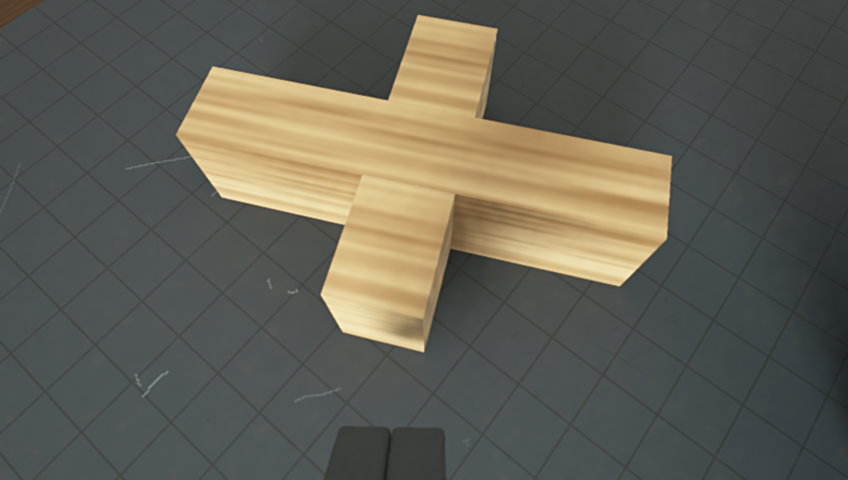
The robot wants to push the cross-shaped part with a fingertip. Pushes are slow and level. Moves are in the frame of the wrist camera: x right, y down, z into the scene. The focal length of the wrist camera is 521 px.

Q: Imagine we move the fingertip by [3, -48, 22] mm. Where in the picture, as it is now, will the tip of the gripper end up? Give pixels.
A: [408, 196]

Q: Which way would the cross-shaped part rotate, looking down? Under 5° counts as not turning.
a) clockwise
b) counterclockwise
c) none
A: c

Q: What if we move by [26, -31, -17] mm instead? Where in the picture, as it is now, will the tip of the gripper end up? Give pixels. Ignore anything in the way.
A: [552, 287]
